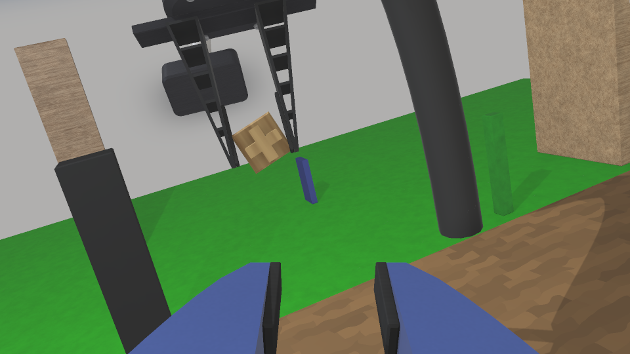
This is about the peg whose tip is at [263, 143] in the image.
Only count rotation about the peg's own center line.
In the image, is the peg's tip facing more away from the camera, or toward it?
toward

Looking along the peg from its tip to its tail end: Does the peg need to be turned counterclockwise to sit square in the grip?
no

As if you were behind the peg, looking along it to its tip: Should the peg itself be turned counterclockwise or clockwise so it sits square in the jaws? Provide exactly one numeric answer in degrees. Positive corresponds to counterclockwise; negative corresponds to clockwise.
19
